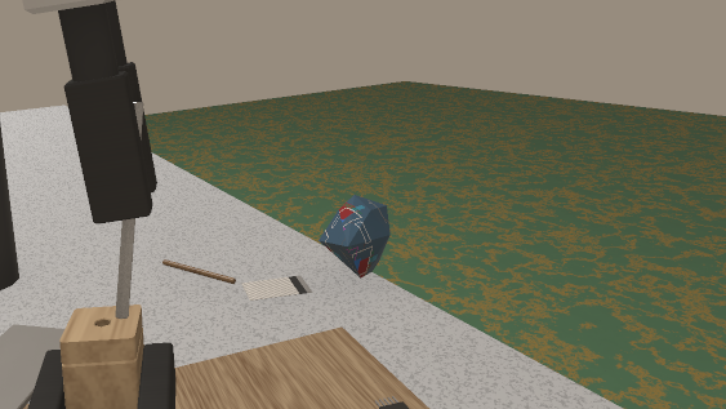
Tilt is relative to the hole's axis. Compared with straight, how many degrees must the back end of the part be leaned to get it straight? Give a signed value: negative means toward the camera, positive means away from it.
-7°
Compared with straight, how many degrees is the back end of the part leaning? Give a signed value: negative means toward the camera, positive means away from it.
+7°
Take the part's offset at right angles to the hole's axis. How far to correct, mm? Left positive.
4 mm
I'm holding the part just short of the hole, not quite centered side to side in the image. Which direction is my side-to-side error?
Rightward.
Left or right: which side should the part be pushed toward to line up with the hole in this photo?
left
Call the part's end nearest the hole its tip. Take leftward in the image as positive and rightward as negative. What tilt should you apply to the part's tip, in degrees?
-8°
